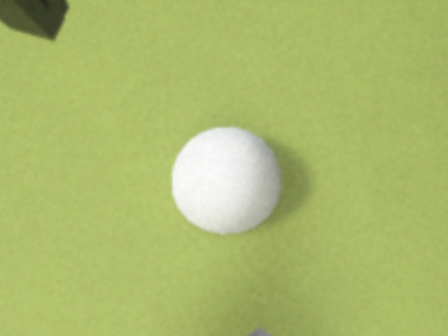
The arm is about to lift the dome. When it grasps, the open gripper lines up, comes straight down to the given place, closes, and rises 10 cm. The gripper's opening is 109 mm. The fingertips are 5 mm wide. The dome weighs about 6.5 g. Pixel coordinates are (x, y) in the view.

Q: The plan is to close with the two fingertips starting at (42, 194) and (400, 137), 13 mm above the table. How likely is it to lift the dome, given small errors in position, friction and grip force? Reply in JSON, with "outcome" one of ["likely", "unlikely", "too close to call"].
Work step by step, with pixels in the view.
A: Way in: clear.
The fingers overlap it by 5 mm from their tips.
They meet a corner or a slope.
That's too steep for friction to hold.
Answer: {"outcome": "unlikely"}
